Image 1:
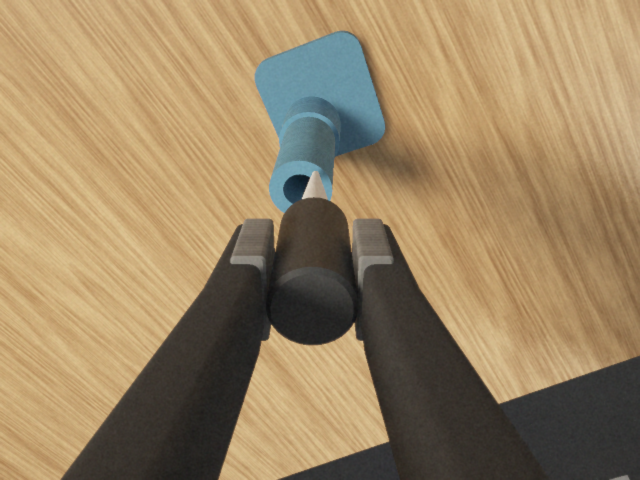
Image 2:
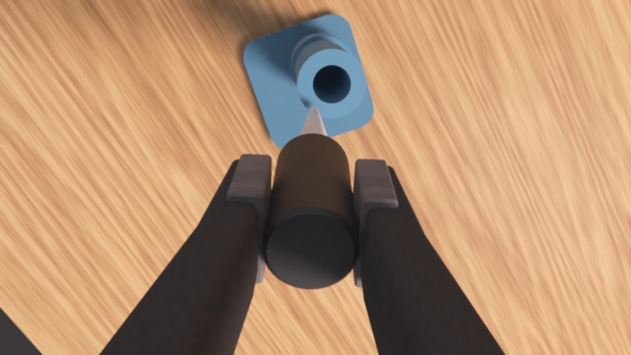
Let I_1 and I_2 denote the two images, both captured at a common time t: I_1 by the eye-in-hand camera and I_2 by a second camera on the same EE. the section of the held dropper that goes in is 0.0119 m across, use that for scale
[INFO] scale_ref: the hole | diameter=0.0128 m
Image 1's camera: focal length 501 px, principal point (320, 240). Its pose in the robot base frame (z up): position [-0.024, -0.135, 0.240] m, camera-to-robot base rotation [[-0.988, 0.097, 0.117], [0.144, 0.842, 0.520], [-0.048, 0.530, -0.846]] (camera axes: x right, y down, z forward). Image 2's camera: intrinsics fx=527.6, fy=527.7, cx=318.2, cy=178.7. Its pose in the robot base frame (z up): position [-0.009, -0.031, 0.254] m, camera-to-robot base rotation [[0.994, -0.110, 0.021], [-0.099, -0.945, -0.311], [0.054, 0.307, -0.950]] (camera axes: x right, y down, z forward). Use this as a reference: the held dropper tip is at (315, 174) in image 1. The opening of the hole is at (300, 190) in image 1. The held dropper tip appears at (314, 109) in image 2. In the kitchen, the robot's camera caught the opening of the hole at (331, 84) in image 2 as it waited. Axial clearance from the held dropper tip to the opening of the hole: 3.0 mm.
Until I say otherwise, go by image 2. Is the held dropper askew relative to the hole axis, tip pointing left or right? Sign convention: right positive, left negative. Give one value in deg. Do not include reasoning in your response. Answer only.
+3

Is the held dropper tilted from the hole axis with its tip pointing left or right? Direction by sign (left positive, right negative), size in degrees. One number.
-3

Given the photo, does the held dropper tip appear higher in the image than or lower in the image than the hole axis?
lower

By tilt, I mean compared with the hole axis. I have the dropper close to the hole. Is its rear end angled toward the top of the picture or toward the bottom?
Bottom

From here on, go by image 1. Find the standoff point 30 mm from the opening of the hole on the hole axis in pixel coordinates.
(292, 233)

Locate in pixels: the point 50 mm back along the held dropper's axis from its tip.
(314, 232)

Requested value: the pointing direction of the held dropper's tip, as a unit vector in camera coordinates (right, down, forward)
[0.00, -0.42, 0.91]

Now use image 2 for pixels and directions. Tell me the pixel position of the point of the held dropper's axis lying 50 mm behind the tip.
(312, 170)

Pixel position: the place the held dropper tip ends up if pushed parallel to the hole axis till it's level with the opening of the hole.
(313, 107)

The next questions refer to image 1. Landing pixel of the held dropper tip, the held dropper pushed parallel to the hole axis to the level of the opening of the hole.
(316, 170)

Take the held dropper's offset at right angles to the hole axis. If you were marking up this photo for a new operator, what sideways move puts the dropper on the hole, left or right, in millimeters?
Left, 4 mm

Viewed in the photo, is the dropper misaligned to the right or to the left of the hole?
Right

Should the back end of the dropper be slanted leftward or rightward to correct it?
It should be slanted leftward.
